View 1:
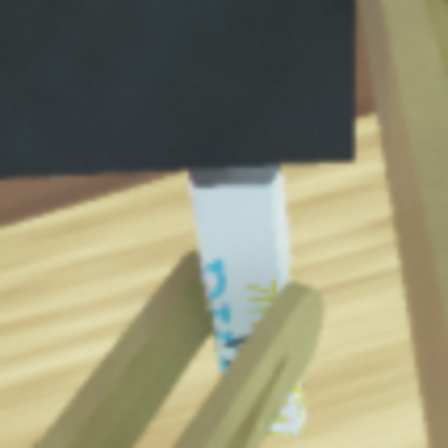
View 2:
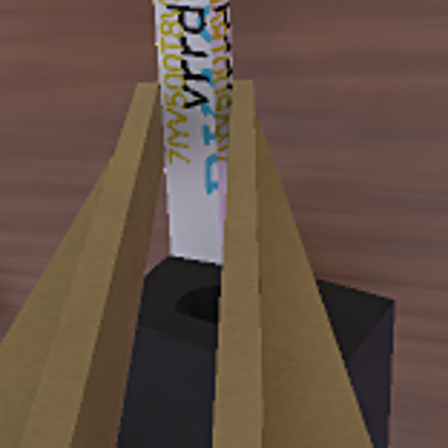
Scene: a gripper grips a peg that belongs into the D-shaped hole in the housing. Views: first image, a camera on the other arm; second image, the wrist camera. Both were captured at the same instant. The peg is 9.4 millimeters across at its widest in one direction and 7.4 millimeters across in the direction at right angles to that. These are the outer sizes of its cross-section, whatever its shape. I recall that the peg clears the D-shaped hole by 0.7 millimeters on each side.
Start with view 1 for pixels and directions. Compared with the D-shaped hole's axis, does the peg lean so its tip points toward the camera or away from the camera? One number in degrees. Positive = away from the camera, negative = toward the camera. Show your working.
Tip at (234, 168)
20 mm back along its center line: (251, 301)
If it were straight, that would be at (240, 309)
The difference has a component of 7.1 px away from the camera
At about 6.7 px/mm, that's 7.1 / 6.7 = 1.1 mm
Its back end leans asin(1.1 / 20) = 3° that way, so its tip points toward the camera
Answer: -3

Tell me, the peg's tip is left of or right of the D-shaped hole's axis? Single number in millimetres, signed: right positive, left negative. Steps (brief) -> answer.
Tip at (234, 168), D-shaped hole at (214, 114)
Gap along the axis ≈ 8.1 mm
Pushed straight in, it lands at (231, 106)
Its miss has a component of 17.2 px right
Scale that way ≈ 10.14 px/mm
Offset = 17.2 / 10.14 = 1.7 mm
Answer: +1.7

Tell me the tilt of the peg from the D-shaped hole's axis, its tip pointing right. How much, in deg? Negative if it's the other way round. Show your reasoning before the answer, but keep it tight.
Tip at (234, 168)
20 mm back along its center line: (251, 301)
If it were straight, that would be at (240, 309)
The difference has a component of 10.8 px right
At about 9.27 px/mm, that's 10.8 / 9.27 = 1.2 mm
Its back end leans asin(1.2 / 20) = 3° that way, so its tip points left
Answer: -3

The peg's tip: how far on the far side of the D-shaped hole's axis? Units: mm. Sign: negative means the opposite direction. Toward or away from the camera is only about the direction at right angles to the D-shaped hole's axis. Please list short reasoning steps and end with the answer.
View 1: tip at (234, 168), D-shaped hole at (214, 114)
View 2: tip at (206, 251), D-shaped hole at (213, 307)
Let g be the gap along the axis, d the offset away from view 1's camera, and s the offset to the right in view 1
s ≈ 1.7 mm
In view 1 it looks 5.6 mm out along the axis: 0.78 g - 0.63 d = 5.6
In view 2 it looks 7.7 mm out along the axis: 0.82 g + 0.47 d + 0.32 s = 7.7
Solving: g = 8.1 mm, d = 1.1 mm
Answer: +1.1

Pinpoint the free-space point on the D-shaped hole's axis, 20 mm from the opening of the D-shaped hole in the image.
(222, 263)

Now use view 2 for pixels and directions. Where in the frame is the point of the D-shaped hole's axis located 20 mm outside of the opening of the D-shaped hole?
(209, 182)

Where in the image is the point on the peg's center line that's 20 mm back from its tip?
(198, 117)

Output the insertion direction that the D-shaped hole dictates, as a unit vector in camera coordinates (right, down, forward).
[-0.05, 0.90, 0.43]

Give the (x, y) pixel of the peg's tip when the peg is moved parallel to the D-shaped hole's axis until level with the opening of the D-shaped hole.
(207, 299)
